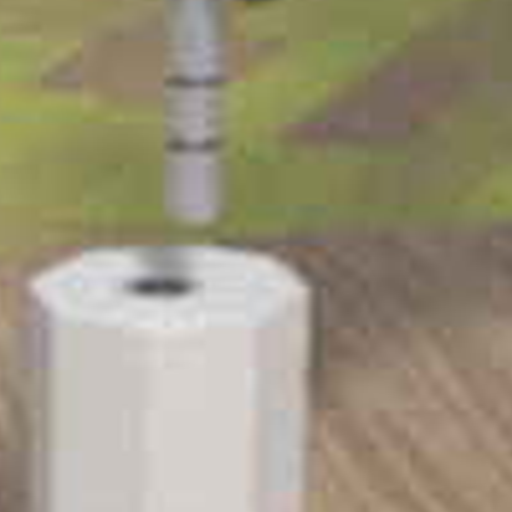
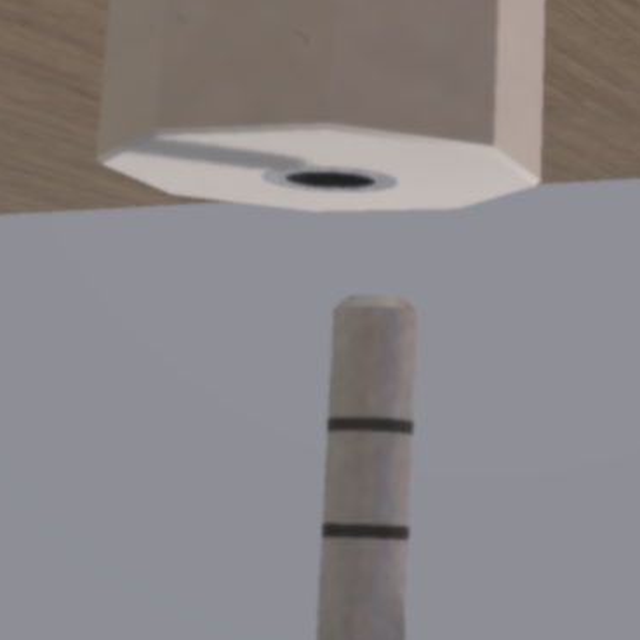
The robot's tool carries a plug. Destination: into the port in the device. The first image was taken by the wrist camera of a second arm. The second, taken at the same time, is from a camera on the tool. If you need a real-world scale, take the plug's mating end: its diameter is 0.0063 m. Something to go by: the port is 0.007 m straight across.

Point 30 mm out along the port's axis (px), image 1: [163, 42]
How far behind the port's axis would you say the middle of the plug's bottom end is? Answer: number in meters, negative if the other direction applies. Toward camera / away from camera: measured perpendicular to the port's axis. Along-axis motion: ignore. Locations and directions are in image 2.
-0.002
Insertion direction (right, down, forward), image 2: [0.03, -0.96, 0.28]
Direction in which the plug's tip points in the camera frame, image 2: [0.03, -0.96, 0.28]
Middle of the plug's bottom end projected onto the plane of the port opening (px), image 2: [381, 177]
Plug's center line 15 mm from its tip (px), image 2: [366, 503]
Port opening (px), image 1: [159, 287]
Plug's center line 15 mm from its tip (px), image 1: [195, 94]
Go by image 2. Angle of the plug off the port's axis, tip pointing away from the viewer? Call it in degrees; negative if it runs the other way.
0
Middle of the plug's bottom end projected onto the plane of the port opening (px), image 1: [191, 291]
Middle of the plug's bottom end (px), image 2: [376, 298]
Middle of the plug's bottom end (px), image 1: [193, 217]
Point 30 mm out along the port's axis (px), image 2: [308, 583]
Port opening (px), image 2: [330, 179]
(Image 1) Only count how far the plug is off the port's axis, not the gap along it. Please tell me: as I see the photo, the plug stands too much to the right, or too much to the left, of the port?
Too much to the right
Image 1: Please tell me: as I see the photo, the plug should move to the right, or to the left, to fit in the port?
To the left
